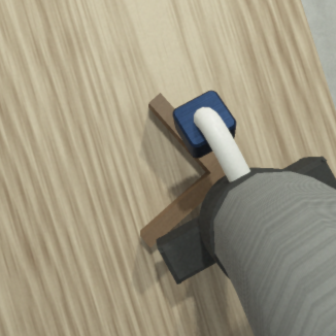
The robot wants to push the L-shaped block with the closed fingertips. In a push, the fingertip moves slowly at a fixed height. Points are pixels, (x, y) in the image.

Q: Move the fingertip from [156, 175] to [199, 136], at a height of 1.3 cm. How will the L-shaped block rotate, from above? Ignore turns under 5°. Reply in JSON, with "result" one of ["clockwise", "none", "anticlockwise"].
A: {"result": "clockwise"}
